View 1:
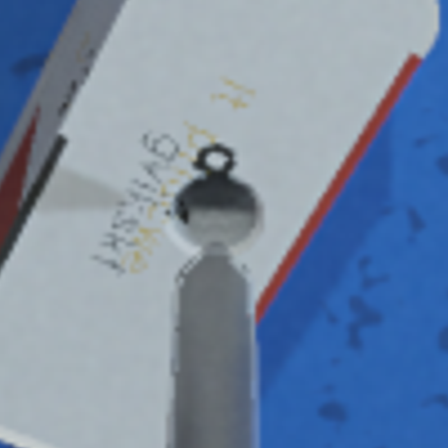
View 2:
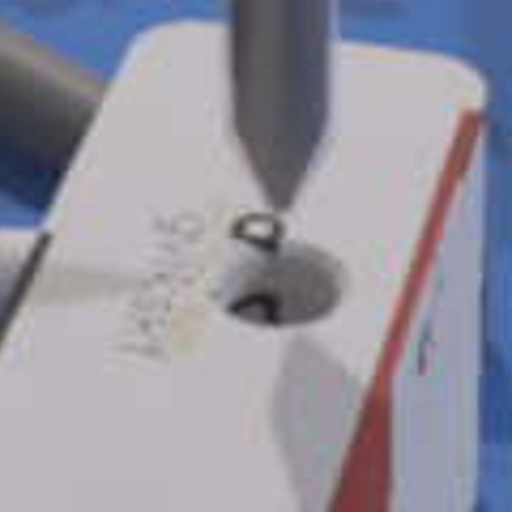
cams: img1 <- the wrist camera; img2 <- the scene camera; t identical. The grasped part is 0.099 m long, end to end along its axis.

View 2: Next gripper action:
It's lined up and straight, so guide it straight in.
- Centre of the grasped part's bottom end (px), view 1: (215, 249)
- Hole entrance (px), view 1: (214, 217)
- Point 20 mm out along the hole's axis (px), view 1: (212, 306)
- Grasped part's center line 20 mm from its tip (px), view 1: (213, 345)
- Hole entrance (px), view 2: (277, 282)
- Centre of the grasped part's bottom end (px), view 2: (280, 211)
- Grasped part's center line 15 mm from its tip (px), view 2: (279, 61)
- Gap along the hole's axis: 7.4 mm
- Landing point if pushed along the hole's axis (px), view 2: (280, 283)
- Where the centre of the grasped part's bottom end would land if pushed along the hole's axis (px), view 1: (216, 218)
